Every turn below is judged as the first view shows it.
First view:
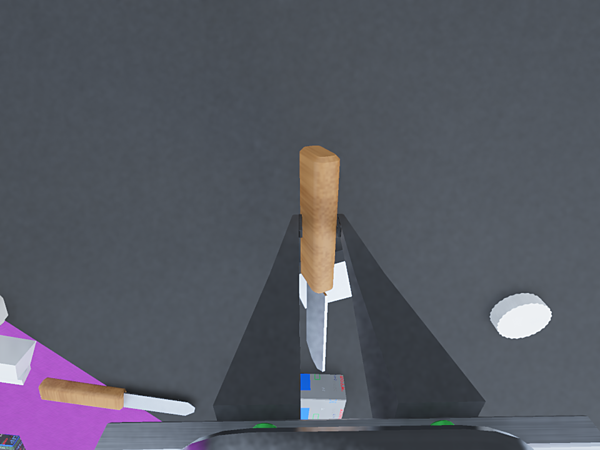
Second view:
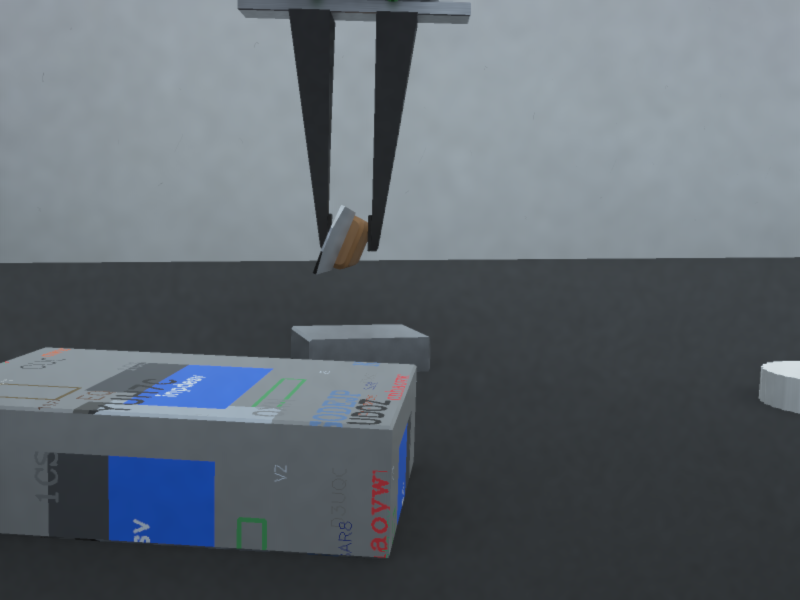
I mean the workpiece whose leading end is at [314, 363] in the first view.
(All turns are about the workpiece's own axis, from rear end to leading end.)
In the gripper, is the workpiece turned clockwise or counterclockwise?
counterclockwise

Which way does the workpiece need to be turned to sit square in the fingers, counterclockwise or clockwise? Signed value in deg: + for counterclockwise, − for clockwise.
-21
